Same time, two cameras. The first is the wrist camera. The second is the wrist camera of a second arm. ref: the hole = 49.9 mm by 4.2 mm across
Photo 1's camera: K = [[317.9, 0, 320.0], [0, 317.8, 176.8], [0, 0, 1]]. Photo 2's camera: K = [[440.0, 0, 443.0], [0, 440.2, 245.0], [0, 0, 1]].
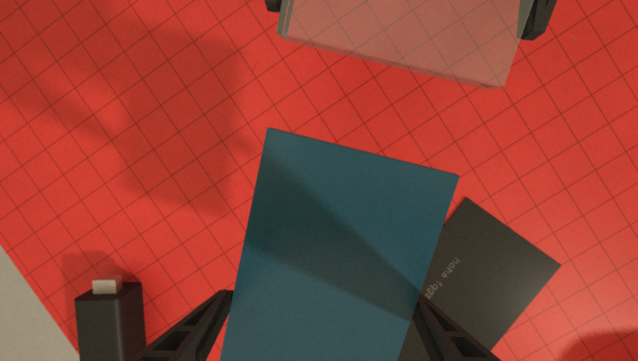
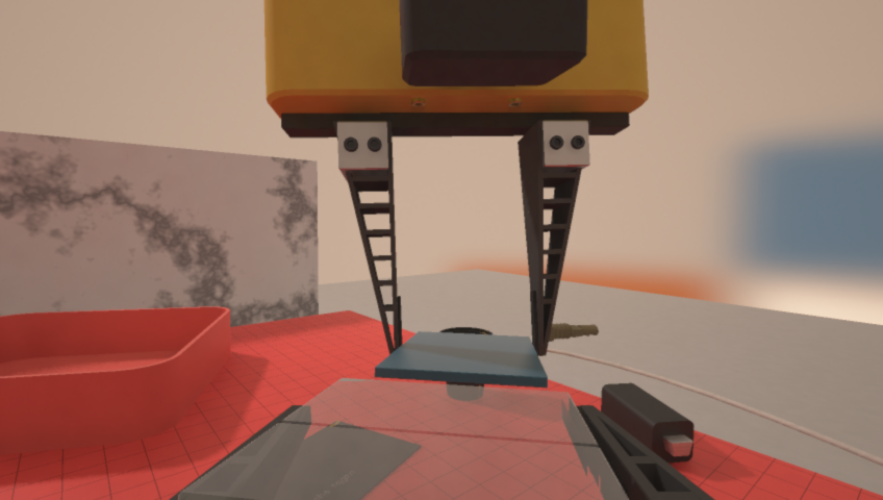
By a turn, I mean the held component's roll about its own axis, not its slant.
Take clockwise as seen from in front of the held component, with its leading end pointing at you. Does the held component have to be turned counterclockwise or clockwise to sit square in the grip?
Counterclockwise
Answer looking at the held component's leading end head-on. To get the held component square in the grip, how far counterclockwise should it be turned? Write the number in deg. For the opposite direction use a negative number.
4.0
